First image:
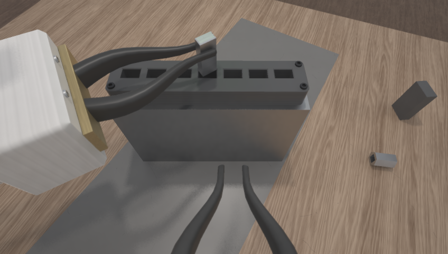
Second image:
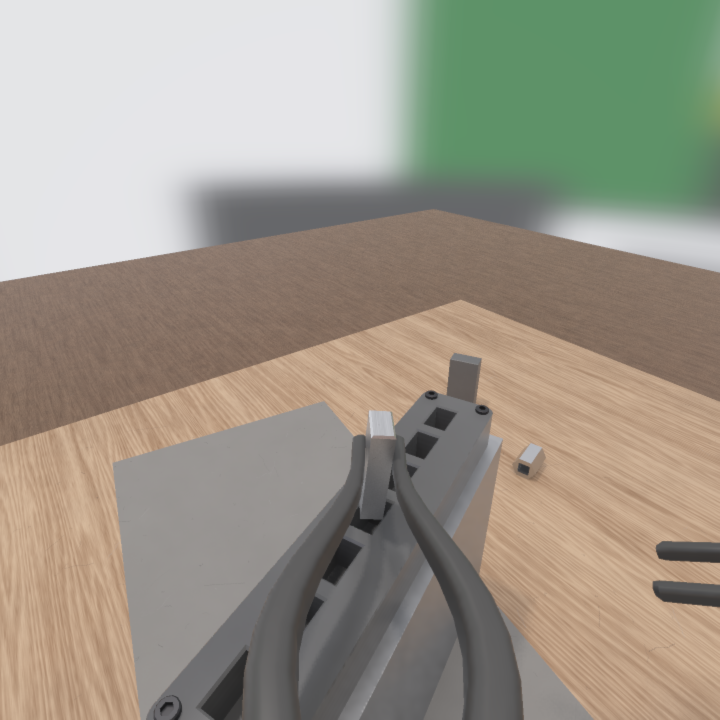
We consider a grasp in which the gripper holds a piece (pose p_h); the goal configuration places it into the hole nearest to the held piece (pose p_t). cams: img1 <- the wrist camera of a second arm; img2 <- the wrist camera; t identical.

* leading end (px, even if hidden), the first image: [207, 70]
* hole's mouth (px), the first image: [207, 73]
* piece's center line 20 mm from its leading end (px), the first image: [206, 55]
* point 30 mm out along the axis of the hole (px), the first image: [205, 48]
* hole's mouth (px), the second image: [369, 511]
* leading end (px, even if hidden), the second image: [370, 504]
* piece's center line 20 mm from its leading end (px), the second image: [375, 467]
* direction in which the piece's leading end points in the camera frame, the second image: [-0.09, 0.85, 0.51]
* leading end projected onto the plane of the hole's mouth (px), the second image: [370, 511]
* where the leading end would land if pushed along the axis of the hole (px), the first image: [207, 73]

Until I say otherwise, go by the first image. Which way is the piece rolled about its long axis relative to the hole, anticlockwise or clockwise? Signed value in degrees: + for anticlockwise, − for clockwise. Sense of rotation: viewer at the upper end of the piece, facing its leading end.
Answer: 33

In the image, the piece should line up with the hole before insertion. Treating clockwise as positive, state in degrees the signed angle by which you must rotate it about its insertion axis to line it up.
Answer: +33°

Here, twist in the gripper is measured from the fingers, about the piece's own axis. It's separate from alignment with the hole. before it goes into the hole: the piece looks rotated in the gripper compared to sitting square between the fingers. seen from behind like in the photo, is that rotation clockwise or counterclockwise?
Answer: counterclockwise

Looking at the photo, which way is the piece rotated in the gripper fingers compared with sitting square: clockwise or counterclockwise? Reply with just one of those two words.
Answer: counterclockwise

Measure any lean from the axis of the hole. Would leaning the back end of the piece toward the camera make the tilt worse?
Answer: Yes

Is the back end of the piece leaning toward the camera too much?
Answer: Yes
